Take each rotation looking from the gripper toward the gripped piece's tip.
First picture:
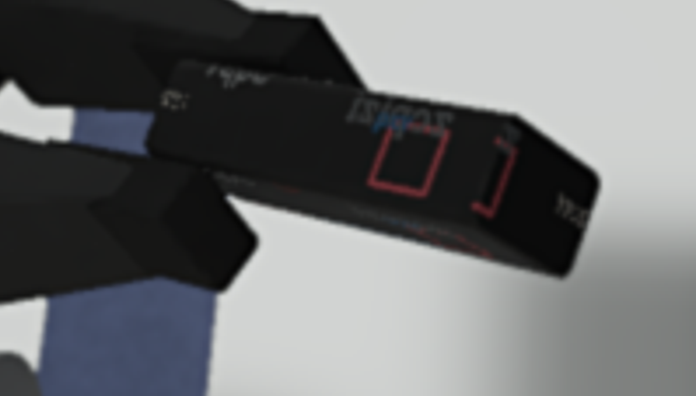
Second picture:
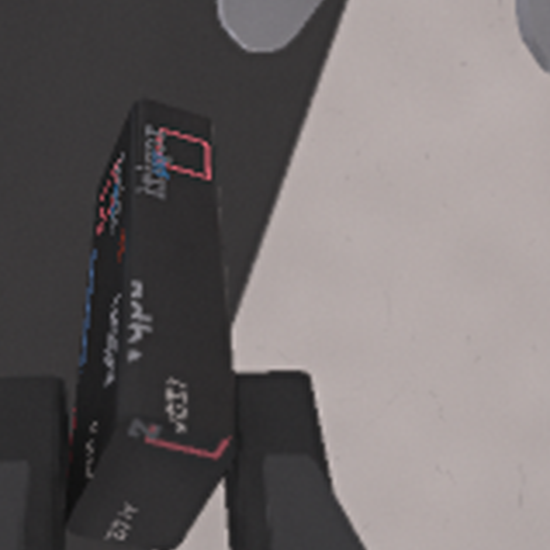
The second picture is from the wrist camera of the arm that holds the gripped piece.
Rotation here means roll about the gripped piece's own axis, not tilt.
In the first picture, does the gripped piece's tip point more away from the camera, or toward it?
toward
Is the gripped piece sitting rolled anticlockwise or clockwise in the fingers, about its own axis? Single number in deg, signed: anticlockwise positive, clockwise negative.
-20
